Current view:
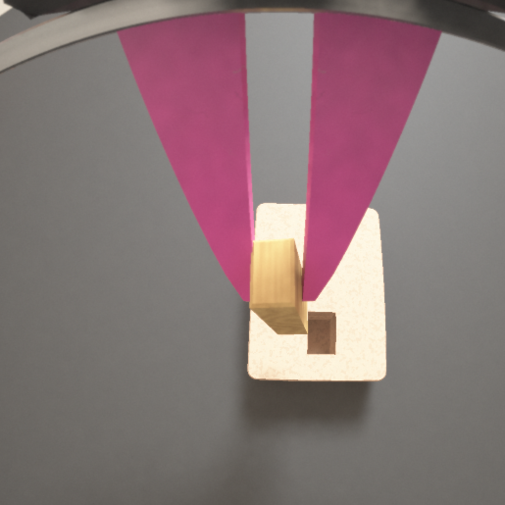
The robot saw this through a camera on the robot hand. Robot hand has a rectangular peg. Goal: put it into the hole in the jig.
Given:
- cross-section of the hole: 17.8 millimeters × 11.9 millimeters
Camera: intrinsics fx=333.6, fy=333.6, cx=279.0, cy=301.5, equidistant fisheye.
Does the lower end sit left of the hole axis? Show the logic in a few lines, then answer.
Lower end at [293, 311], hole at [321, 332]
Gap along the axis ≈ 26.9 mm
Pushed straight in, it lands at [290, 325]
Its miss has a component of 31.3 px left
Scale that way ≈ 2.42 px/mm
Offset = 31.3 / 2.42 = 12.9 mm
=> yes
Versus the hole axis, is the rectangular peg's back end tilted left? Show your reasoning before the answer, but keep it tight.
Lower end at [293, 311]
30 mm back along its center line: [279, 285]
If it were straight, that would be at [297, 286]
The difference has a component of 18.3 px left
At about 4.07 px/mm, that's 18.3 / 4.07 = 4.5 mm
Its back end leans asin(4.5 / 30) = 9° that way, so its lower end points right
=> yes
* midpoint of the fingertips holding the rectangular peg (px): [279, 293]
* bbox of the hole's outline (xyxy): [307, 311, 336, 354]
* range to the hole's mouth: 13.8 cm
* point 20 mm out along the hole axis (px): [328, 324]
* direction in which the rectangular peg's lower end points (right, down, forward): [0.15, 0.24, 0.96]
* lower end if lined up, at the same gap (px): [331, 321]
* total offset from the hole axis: 13.3 mm
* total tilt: 9°
